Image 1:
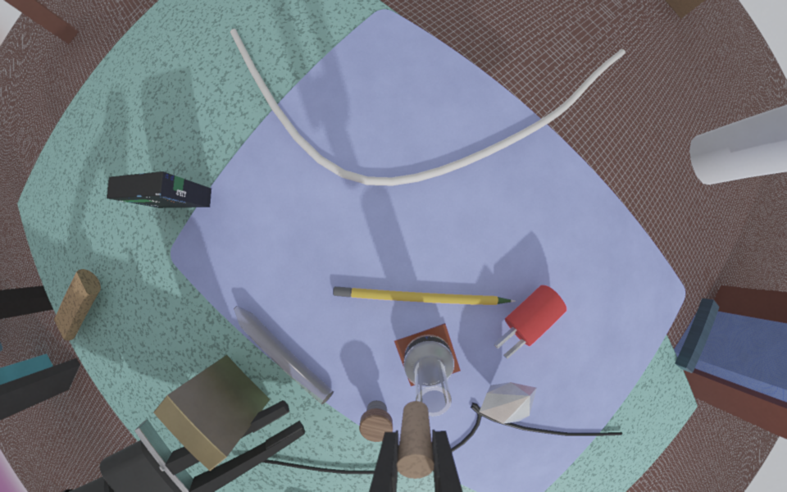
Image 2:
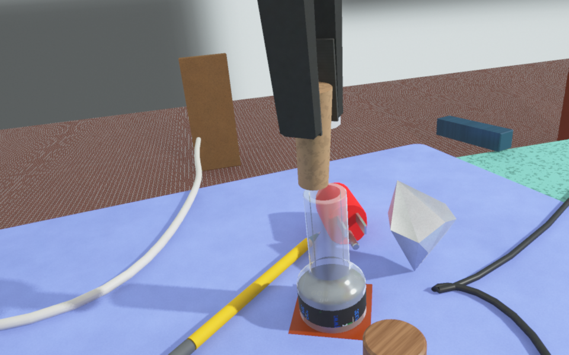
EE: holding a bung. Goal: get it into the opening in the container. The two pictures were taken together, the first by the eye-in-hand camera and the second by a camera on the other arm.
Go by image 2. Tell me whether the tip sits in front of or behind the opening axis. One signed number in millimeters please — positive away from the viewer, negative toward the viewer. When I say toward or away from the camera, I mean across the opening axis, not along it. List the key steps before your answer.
Image 2: tip at (313, 182), opening at (324, 192)
Image 1: tip at (415, 410), opening at (433, 401)
Let g be the gap along the axis, d the offset away from image 2's camera, and s the offset to the right in image 2
s ≈ -4.7 mm
In image 2 it looks 4.5 mm out along the axis: 0.87 g + 0.49 d + 0.01 s = 4.5
In image 1 it looks -9.8 mm across the axis (right is positive): 0.94 d + 0.35 s = -9.8
Solving: g = 10.1 mm, d = -8.7 mm
Final answer: -8.7
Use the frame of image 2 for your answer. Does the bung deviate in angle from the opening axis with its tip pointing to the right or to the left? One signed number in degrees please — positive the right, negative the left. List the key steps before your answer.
Tip at (313, 182)
10 mm back along its center line: (313, 162)
If it were straight, that would be at (311, 162)
The difference has a component of 1.5 px to the right
At about 2.37 px/mm, that's 1.5 / 2.37 = 0.6 mm
Its rear end leans asin(0.6 / 10) = 3° that way, so its tip points to the left
Final answer: -3
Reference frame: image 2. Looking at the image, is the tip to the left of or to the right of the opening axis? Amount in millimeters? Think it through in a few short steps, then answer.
Tip at (313, 182), opening at (324, 192)
Gap along the axis ≈ 10.1 mm
Pushed straight in, it lands at (314, 202)
Its miss has a component of 10.4 px to the left
Scale that way ≈ 2.22 px/mm
Offset = 10.4 / 2.22 = 4.7 mm
Final answer: 4.7 mm left
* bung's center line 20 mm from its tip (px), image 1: (415, 434)
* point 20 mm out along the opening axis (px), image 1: (435, 420)
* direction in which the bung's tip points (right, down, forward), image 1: [0.05, -0.09, 0.99]
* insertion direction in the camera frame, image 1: [0.05, -0.01, 1.00]
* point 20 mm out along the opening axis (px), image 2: (321, 152)
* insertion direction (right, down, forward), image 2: [0.10, 0.89, 0.45]
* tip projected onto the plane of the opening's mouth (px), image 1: (415, 401)
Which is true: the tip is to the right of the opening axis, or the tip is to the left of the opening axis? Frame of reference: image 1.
left
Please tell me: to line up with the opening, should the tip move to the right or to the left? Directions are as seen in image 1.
right
